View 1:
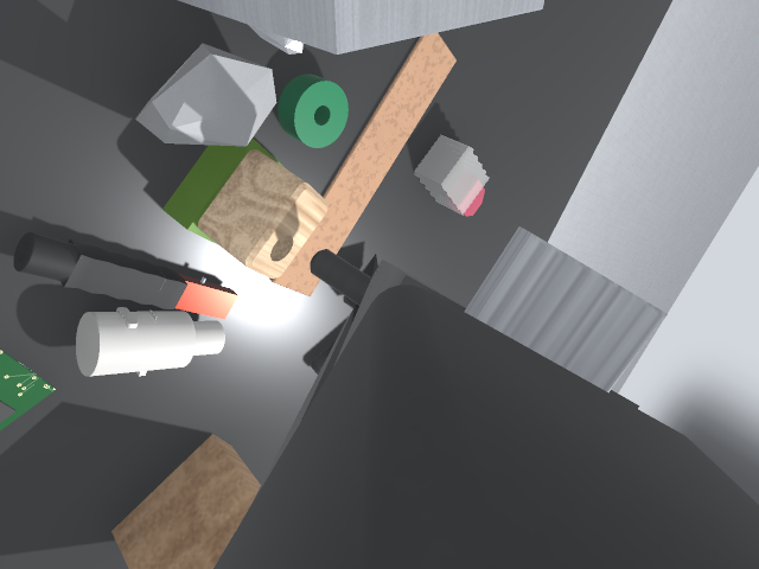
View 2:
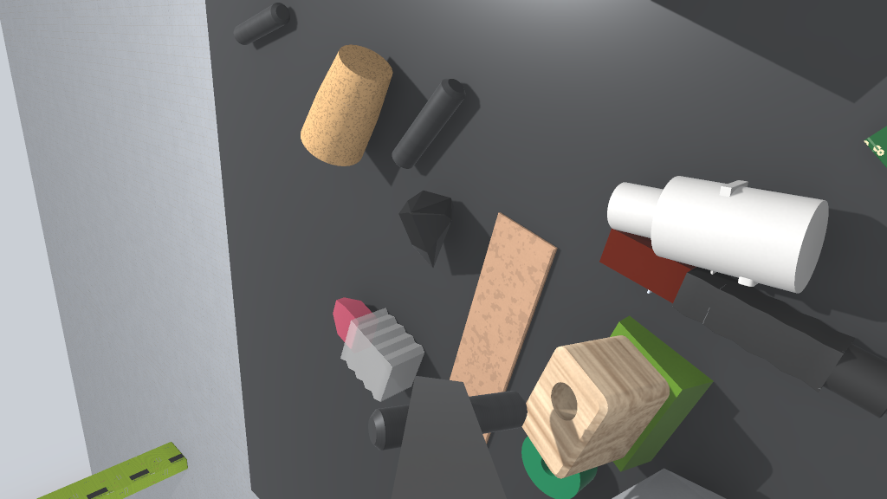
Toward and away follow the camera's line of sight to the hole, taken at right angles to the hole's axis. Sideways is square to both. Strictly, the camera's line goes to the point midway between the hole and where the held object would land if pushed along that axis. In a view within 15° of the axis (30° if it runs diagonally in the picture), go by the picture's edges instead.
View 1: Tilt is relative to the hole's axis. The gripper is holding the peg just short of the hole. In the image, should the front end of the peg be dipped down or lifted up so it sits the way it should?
up
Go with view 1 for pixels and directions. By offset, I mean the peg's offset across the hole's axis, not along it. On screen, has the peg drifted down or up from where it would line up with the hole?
Up
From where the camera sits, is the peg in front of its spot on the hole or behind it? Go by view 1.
behind
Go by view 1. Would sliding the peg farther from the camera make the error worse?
Yes
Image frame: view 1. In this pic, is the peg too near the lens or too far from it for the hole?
Too far
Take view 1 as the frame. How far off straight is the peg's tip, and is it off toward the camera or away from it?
7°, toward the camera
